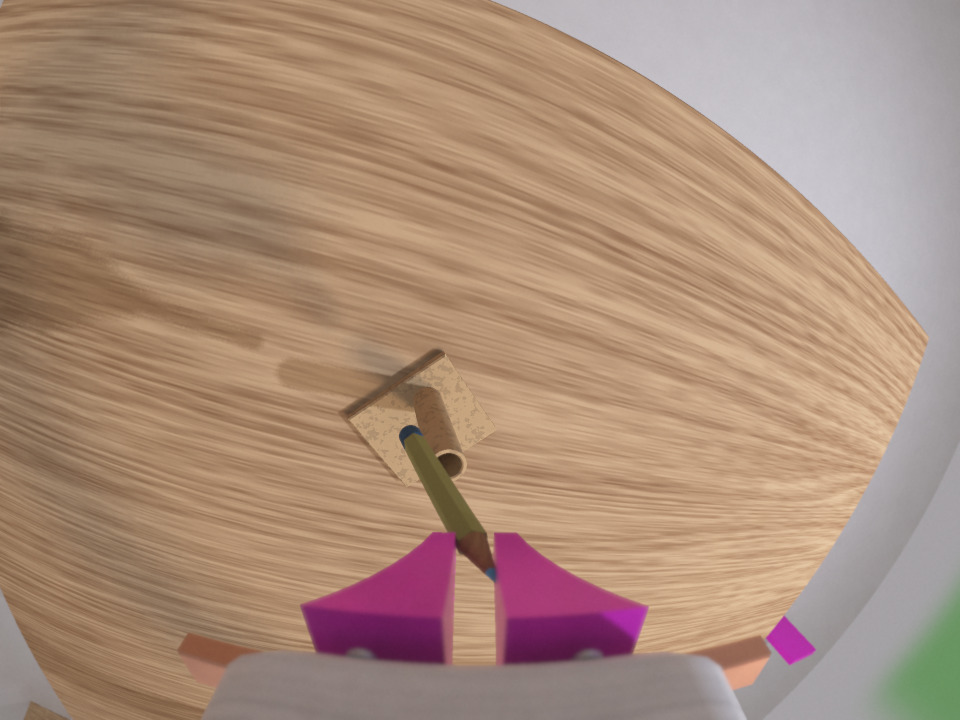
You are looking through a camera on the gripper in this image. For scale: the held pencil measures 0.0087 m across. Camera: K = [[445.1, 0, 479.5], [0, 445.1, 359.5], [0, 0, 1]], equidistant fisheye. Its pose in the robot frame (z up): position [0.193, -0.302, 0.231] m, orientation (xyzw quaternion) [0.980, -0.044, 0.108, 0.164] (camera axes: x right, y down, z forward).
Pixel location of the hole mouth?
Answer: x=447, y=466
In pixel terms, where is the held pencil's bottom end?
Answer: x=409, y=434
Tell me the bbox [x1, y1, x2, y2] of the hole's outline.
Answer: [433, 453, 462, 478]
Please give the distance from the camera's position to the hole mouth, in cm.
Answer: 18.5 cm
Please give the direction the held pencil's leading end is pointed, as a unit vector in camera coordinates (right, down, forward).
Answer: [-0.36, -0.23, 0.91]
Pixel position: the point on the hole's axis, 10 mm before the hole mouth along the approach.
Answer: x=451, y=479
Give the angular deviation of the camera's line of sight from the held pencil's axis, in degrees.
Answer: 26 deg
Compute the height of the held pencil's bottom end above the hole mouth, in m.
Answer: 0.002 m
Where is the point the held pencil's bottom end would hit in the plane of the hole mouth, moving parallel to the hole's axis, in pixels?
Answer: x=409, y=432
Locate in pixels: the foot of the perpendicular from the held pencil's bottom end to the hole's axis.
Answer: x=448, y=468
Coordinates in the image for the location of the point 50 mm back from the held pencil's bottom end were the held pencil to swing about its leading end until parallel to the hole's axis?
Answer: x=424, y=513
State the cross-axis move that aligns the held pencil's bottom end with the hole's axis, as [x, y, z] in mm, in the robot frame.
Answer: [13.8, -18.3, 0.0]
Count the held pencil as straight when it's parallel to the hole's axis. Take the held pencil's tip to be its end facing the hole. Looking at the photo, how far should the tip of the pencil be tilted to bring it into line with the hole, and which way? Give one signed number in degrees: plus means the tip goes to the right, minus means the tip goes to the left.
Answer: 8°
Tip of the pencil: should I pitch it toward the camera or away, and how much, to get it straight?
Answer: Toward, 3°
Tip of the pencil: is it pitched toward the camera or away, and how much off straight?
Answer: Away, 3°
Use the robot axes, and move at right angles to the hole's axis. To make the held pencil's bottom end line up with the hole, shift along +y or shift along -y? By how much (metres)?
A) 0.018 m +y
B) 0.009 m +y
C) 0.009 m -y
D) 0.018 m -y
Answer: D
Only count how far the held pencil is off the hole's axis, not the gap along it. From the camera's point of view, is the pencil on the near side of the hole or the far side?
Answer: The near side.
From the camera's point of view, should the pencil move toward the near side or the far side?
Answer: Toward the far side.
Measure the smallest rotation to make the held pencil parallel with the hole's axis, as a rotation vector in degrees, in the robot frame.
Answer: [4, -8, 0]
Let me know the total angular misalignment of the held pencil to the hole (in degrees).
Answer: 9 deg
